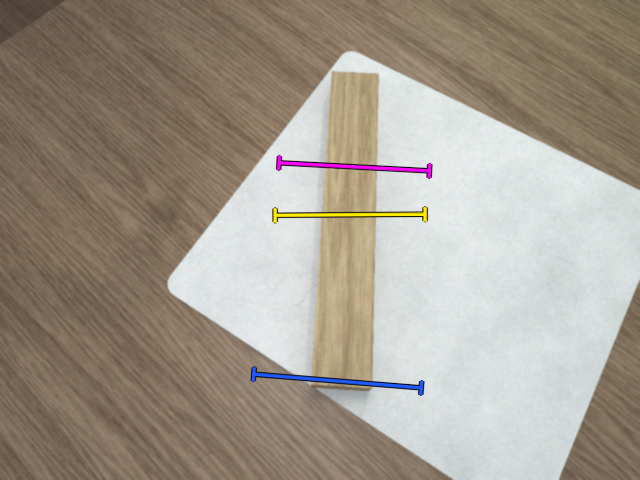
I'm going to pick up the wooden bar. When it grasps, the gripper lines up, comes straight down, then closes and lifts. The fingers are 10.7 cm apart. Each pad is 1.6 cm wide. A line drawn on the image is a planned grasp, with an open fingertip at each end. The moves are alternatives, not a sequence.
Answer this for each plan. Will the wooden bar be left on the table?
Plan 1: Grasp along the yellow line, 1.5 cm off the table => No.
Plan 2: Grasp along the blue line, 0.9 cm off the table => No.
